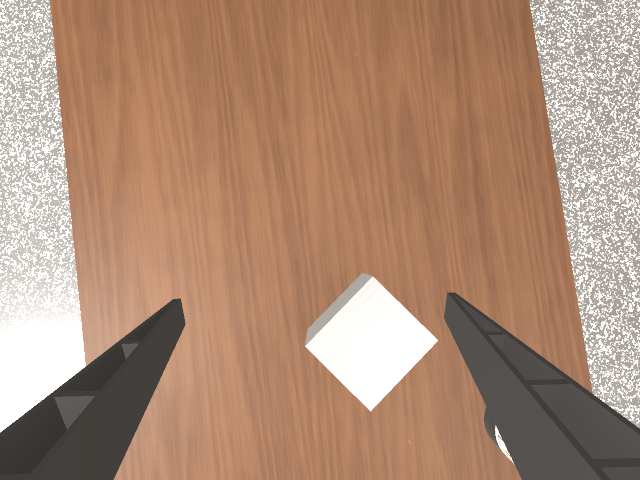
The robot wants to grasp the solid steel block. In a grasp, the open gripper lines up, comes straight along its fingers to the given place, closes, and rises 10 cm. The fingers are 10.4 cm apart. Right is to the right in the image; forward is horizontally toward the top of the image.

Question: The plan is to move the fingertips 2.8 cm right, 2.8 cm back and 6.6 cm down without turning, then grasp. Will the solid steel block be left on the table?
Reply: No.

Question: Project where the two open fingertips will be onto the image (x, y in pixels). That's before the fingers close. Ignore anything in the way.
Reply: (274, 343) and (454, 338)

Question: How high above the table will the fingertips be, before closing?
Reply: 2.9 cm

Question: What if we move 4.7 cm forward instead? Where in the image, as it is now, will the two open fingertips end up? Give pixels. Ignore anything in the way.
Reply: (185, 192) and (443, 186)

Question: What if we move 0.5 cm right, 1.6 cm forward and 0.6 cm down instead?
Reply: (200, 271) and (451, 265)

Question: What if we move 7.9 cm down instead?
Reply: (231, 292) and (400, 288)
